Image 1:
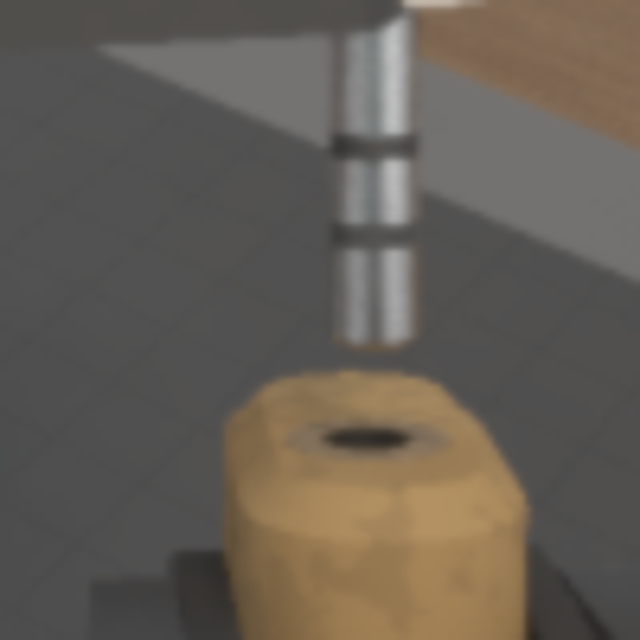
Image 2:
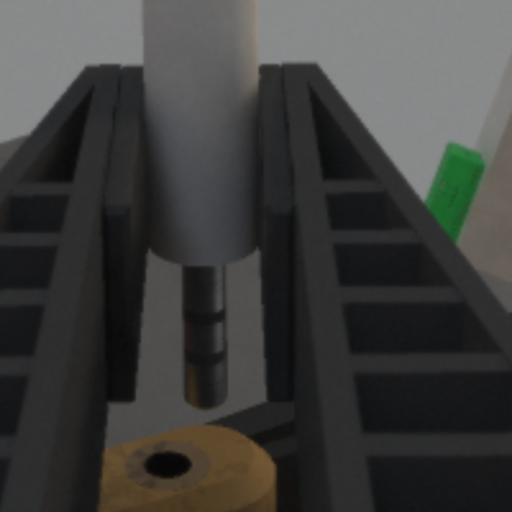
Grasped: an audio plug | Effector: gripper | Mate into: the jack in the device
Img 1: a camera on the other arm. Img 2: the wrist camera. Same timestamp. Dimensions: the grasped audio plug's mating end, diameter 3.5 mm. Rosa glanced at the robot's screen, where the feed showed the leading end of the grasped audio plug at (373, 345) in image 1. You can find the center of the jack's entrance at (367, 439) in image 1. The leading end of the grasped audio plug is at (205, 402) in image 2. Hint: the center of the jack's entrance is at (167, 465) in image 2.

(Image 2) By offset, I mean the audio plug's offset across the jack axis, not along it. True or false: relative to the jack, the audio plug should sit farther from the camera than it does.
False
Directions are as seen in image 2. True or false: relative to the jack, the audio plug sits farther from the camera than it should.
True
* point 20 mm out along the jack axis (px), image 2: (163, 234)
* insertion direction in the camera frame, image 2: [0.01, 0.97, 0.26]
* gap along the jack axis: 5 mm
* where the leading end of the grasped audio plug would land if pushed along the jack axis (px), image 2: (206, 455)
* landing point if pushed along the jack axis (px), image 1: (373, 461)
